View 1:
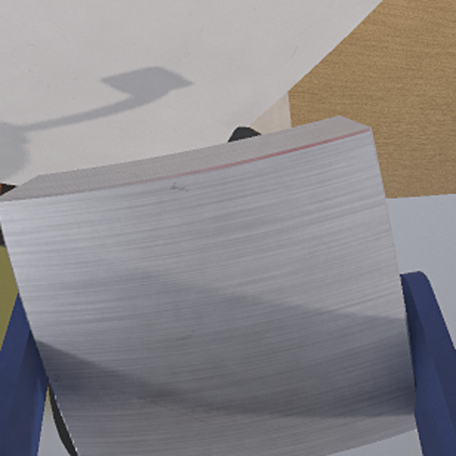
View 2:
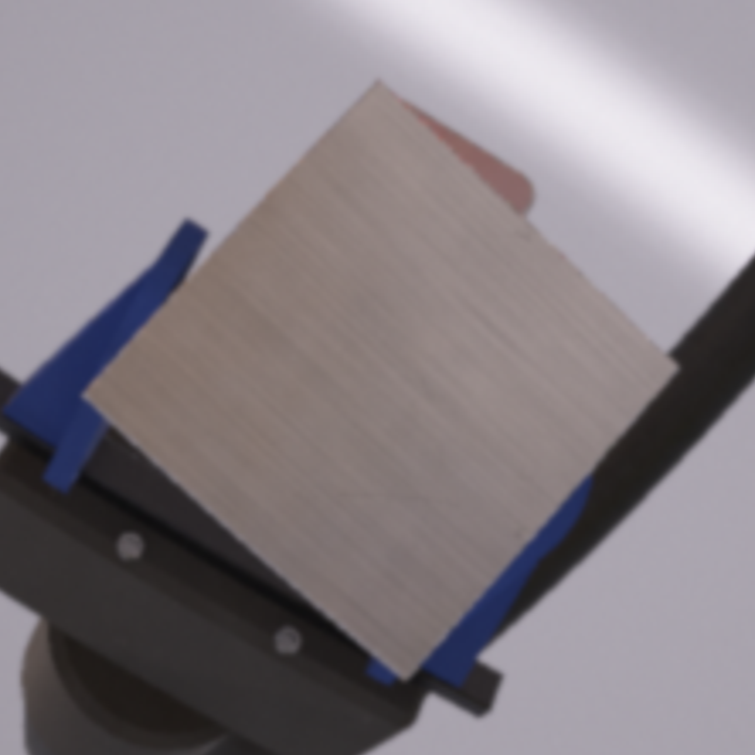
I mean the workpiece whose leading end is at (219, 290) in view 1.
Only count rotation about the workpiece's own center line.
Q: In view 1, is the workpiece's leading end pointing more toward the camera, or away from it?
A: Away

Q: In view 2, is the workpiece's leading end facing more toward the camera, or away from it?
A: Toward

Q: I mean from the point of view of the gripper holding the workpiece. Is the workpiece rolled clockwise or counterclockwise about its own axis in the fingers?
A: Counterclockwise
